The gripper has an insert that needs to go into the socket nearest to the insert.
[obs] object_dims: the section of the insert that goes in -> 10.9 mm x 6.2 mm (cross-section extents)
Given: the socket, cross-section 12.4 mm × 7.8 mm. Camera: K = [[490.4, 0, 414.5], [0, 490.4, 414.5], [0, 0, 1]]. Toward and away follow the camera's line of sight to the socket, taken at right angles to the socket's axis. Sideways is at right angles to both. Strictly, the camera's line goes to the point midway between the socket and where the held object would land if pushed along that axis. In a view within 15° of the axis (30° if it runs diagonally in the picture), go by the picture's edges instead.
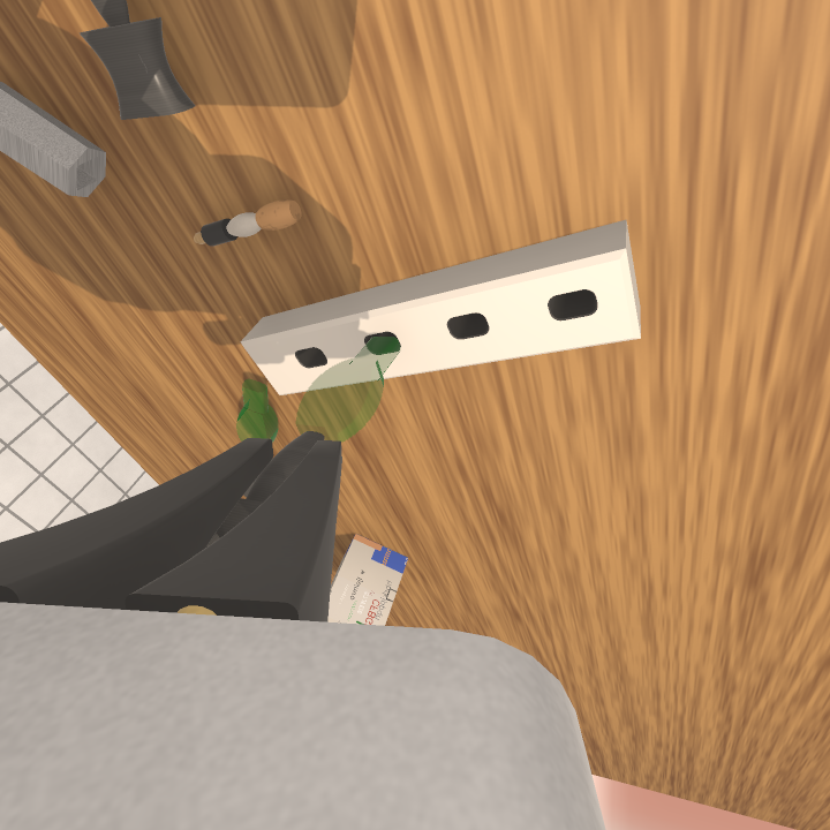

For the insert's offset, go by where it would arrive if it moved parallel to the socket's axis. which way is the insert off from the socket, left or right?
right

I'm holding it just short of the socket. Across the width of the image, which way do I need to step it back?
To the left.

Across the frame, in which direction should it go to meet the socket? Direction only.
left

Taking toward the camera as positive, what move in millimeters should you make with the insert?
-3.3 mm

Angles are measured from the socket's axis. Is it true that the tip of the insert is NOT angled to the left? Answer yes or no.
yes

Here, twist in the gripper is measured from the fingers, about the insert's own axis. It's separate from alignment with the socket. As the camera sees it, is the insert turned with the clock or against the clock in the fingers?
against

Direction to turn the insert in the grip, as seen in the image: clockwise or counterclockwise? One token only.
clockwise

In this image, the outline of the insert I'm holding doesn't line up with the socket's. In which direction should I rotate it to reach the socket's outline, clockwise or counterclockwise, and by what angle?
Counterclockwise, 9.0°.

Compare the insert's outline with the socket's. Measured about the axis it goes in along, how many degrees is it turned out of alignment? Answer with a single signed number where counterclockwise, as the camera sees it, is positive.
-9.0 degrees

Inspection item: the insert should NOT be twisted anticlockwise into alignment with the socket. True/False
False
